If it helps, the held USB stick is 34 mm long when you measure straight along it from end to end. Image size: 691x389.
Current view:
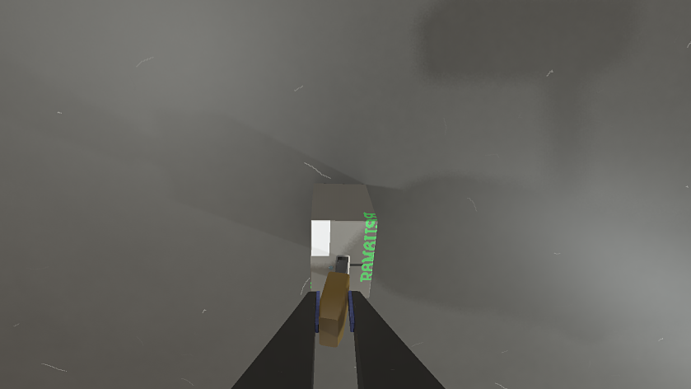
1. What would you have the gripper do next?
Tilt the held USB stick's rear end 12° right, pivoting on its tip. Move the held USB stick 1.3 mm closer to the camera. Then slide it straight in.
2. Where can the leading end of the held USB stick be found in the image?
[343, 270]
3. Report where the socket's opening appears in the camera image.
[342, 267]
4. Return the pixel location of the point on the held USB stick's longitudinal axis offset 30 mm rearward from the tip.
[330, 323]
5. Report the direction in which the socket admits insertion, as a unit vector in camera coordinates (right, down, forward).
[-0.05, -0.41, 0.91]
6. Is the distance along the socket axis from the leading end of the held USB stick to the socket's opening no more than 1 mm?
Yes
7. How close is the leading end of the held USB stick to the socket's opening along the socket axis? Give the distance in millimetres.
0.6 mm
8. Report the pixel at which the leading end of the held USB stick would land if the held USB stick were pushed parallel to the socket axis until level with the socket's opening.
[342, 269]
